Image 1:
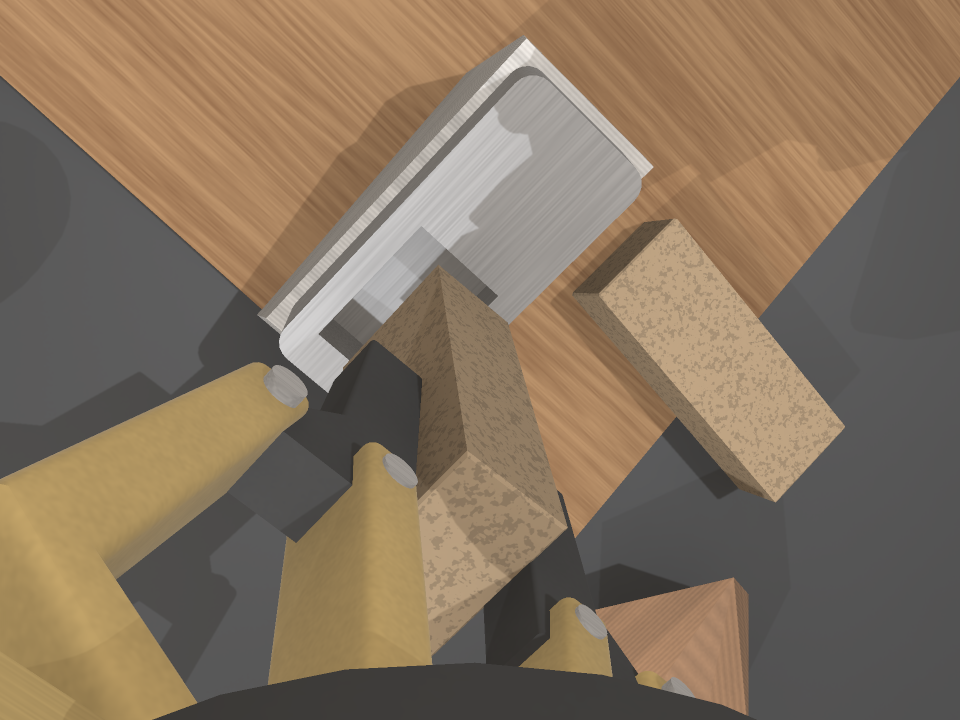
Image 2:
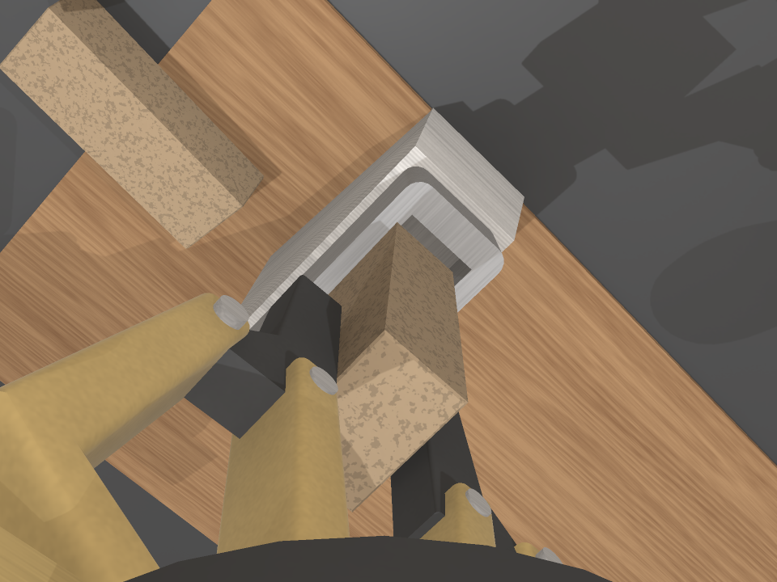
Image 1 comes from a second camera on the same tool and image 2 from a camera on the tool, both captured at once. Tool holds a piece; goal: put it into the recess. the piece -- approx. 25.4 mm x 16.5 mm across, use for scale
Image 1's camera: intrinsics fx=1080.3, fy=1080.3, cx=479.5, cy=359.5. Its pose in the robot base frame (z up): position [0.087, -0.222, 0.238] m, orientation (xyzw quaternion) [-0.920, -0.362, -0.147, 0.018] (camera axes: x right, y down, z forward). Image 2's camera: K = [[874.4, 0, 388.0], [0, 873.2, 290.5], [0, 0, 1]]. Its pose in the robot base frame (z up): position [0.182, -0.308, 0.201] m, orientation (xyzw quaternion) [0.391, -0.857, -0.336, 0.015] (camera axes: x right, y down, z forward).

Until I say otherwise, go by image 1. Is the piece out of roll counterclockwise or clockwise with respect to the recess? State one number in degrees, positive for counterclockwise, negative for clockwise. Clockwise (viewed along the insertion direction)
1

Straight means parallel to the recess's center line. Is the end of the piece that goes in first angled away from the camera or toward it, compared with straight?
toward

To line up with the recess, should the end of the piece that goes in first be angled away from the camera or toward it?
away

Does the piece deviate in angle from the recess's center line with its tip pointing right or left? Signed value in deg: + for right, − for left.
-4

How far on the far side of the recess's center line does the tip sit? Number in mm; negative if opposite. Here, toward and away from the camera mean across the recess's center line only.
2.2

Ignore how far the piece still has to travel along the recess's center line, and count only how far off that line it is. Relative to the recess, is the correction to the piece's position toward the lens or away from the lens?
Toward the lens

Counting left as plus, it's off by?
-3.6 mm

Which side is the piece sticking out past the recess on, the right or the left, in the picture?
right

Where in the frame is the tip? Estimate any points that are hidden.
x=425, y=344

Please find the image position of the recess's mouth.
x=407, y=315

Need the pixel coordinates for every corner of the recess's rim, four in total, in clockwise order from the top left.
x=421, y=225, x=498, y=296, x=395, y=399, x=318, y=334

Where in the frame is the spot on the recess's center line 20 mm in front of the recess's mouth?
x=403, y=353

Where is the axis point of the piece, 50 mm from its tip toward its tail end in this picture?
x=439, y=488

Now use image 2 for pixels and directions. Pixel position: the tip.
x=385, y=287

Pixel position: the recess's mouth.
x=399, y=284

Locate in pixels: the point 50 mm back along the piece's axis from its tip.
x=373, y=378

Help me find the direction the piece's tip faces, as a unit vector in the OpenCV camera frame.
[0.04, -0.31, 0.95]

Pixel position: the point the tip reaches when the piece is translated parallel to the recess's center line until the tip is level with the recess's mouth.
x=384, y=274

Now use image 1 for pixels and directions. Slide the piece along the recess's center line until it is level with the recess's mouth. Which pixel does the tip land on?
x=426, y=328

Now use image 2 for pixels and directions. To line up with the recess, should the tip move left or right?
right
